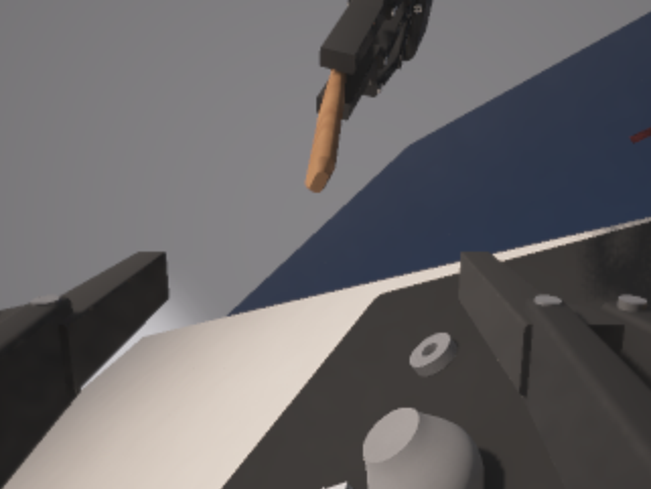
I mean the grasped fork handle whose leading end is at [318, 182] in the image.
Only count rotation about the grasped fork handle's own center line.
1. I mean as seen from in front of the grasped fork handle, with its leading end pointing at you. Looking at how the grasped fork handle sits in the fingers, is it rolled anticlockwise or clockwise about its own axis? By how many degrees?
17° clockwise

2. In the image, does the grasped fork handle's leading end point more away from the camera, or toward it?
Toward

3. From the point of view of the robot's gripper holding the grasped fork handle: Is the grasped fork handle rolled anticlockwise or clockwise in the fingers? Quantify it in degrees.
17° anticlockwise

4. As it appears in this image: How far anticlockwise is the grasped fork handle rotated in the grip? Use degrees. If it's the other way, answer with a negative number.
-17

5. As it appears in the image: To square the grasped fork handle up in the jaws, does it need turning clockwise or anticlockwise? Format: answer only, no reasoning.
Anticlockwise
